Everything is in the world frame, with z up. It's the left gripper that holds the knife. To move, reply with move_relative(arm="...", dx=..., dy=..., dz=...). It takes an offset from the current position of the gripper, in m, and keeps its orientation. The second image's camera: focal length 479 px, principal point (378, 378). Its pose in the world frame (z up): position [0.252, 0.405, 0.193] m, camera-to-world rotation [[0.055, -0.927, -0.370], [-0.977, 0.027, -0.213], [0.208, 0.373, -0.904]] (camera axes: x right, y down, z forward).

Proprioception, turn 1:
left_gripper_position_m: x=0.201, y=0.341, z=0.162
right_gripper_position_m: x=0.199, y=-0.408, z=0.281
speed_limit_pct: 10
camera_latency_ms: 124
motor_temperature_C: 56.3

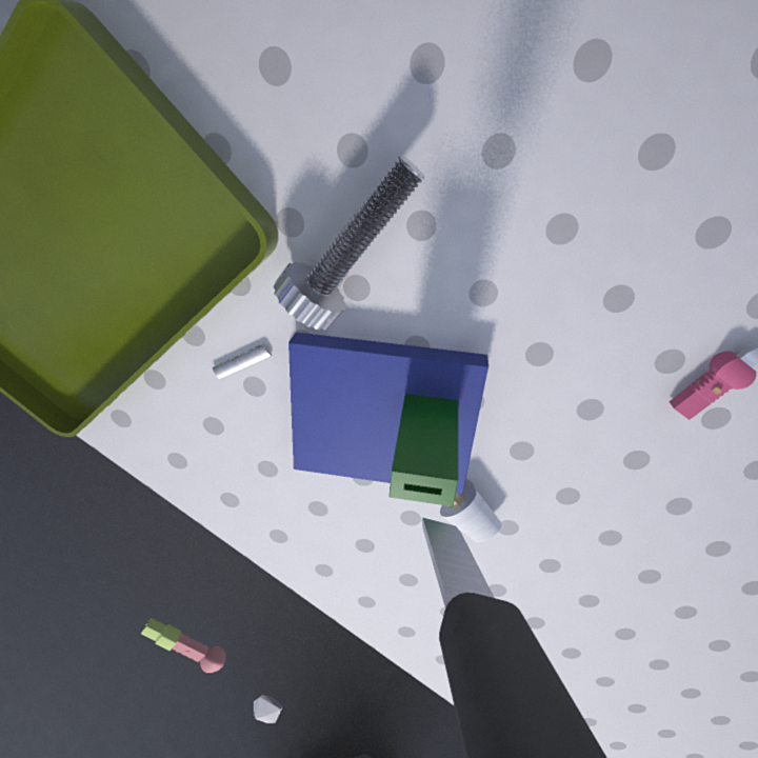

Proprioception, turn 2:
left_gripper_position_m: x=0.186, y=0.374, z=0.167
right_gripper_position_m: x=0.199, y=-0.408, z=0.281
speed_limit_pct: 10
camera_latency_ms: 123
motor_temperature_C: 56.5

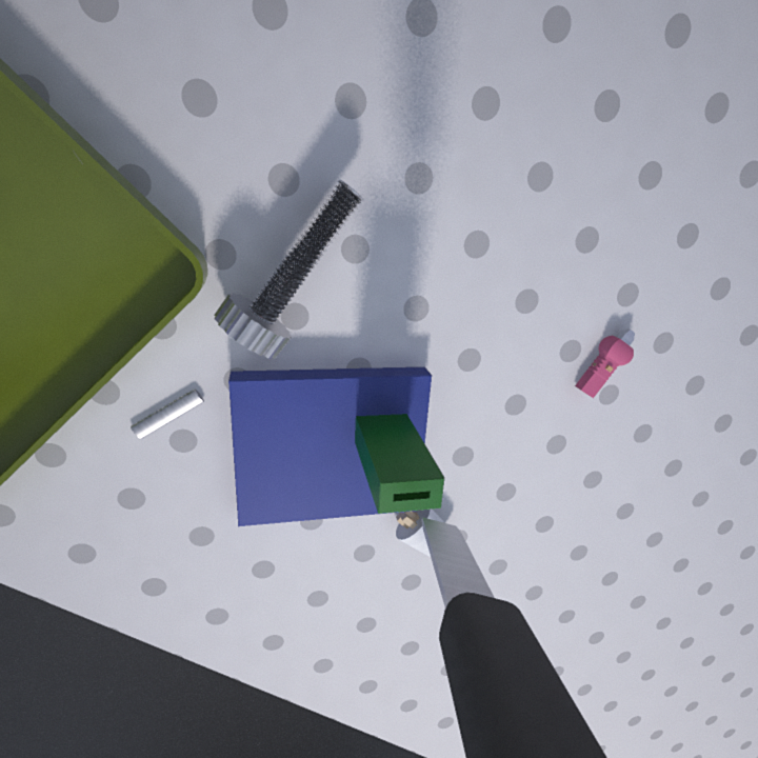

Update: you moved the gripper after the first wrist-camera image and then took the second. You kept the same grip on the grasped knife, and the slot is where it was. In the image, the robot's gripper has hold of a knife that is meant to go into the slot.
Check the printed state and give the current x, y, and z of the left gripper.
x=0.186, y=0.374, z=0.167
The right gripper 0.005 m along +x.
move_relative(arm="right", dx=0.005, dy=0.000, dz=0.000)
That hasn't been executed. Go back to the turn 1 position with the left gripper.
move_relative(arm="left", dx=0.015, dy=-0.033, dz=-0.005)
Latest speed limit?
10%
